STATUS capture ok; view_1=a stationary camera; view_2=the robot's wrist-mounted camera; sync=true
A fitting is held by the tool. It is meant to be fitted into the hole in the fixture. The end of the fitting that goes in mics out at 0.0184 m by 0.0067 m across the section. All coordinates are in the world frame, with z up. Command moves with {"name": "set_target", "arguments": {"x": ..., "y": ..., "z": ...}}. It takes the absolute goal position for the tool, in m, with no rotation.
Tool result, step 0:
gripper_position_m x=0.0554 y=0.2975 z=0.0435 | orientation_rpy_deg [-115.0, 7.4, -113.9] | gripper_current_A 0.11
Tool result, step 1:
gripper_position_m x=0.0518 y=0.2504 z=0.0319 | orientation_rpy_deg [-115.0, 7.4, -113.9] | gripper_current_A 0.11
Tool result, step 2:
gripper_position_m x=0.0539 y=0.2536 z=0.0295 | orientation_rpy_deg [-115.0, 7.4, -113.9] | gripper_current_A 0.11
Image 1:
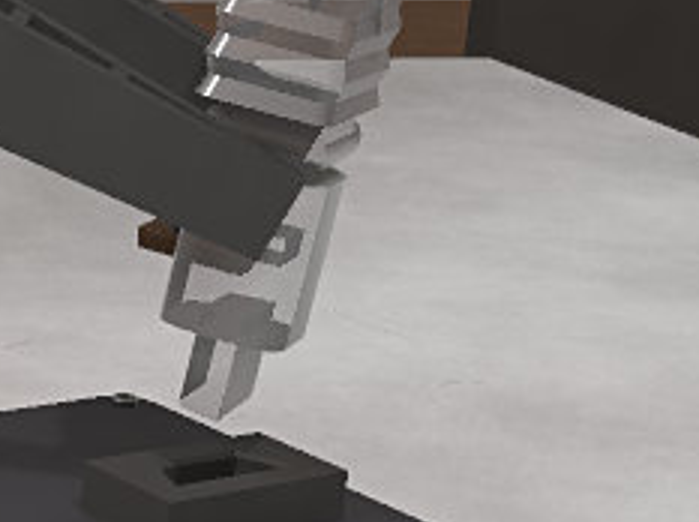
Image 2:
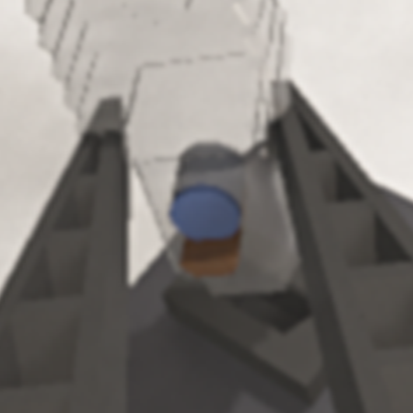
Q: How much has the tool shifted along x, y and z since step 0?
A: x=-0.0015 y=-0.0439 z=-0.0140
